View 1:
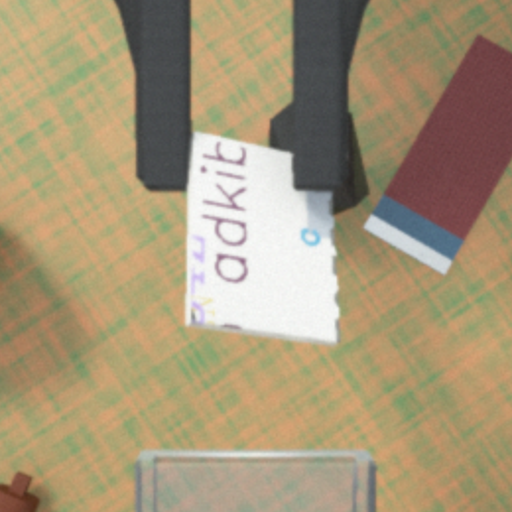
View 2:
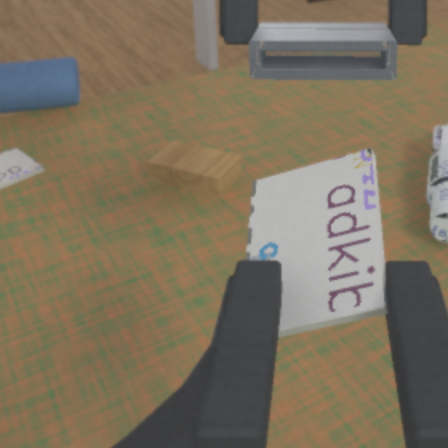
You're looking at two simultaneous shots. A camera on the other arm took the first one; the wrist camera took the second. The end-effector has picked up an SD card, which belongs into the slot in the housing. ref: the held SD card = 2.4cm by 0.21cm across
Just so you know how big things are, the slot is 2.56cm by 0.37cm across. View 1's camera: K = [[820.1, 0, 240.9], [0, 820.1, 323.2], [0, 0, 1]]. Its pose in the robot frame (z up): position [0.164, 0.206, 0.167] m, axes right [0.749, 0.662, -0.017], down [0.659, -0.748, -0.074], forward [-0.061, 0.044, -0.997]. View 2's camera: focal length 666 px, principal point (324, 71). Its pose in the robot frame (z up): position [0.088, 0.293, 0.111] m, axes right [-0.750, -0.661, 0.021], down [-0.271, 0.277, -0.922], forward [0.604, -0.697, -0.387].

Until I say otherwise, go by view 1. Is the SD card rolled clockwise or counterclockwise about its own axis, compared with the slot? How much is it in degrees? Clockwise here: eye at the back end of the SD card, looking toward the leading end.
22 degrees counterclockwise
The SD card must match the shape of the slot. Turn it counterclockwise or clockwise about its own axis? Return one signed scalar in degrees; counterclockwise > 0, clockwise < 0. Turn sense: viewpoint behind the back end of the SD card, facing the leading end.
-22
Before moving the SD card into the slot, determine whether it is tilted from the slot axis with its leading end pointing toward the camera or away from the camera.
Toward
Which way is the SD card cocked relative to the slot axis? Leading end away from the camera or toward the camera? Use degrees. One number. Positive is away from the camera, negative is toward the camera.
-27
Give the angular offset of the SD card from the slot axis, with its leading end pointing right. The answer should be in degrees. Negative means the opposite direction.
1
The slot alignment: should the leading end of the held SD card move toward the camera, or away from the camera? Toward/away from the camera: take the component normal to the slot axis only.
Toward
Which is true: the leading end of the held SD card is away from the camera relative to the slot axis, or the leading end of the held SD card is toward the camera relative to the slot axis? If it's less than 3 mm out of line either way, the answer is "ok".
Away
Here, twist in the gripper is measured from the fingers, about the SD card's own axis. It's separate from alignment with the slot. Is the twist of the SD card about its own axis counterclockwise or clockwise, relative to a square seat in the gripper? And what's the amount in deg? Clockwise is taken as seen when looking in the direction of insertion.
22 degrees counterclockwise
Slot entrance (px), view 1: (255, 458)
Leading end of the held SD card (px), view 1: (265, 334)
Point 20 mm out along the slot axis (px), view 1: (255, 301)
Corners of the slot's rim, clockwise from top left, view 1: (156, 454), (353, 454), (357, 461), (153, 461)
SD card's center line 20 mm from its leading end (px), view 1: (262, 215)
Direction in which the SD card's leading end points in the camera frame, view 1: [0.01, 0.93, -0.37]
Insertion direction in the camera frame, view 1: [0.00, 1.00, 0.09]
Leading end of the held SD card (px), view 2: (313, 167)
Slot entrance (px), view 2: (323, 60)
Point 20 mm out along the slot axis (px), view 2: (323, 85)
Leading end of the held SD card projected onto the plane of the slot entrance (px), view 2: (314, 142)
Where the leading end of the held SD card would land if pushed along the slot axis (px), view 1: (265, 428)
